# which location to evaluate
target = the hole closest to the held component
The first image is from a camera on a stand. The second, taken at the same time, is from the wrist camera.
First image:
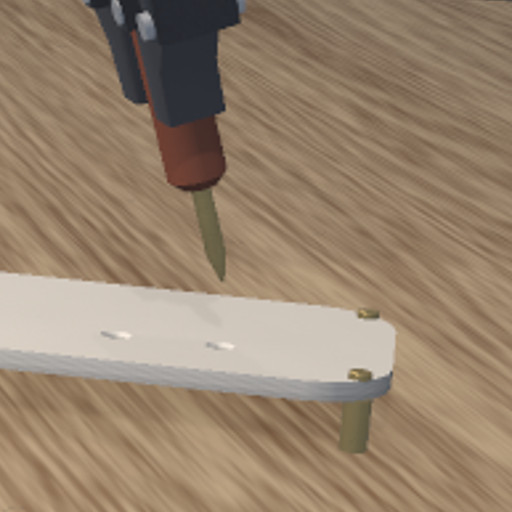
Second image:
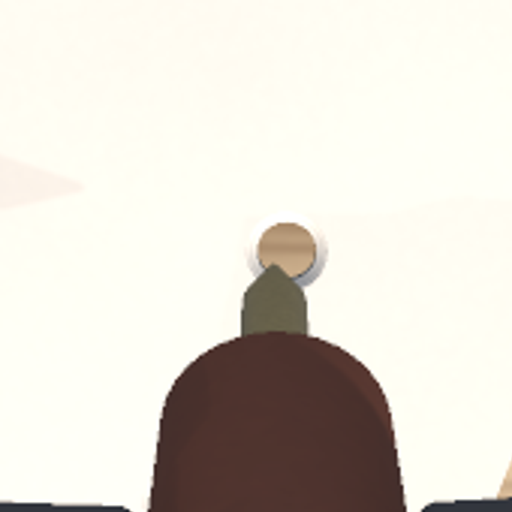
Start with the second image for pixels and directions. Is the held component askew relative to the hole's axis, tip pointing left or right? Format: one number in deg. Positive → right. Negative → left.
-1
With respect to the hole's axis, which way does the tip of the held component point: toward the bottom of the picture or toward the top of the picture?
Up
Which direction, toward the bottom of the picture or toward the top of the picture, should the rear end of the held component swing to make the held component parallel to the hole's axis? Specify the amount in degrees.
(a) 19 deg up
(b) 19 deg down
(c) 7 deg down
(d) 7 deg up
a
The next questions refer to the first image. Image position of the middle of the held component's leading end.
(223, 282)
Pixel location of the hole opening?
(220, 345)
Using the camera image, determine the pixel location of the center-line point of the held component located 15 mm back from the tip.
(203, 202)
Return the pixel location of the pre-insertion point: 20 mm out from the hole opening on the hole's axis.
(230, 234)
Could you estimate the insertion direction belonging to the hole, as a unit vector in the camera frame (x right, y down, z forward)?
[-0.11, 0.97, 0.23]
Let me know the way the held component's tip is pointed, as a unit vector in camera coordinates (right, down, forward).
[0.19, 0.92, 0.35]
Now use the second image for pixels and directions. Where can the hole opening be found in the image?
(286, 251)
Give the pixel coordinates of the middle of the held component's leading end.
(273, 267)
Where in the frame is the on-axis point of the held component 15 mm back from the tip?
(275, 383)
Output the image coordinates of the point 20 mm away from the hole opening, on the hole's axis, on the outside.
(287, 273)
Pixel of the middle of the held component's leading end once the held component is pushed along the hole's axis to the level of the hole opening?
(275, 256)
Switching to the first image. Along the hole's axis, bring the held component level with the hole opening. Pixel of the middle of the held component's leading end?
(217, 344)
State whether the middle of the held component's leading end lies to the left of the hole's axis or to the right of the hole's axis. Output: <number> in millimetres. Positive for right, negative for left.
-1
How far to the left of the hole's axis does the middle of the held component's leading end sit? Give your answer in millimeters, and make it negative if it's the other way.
1
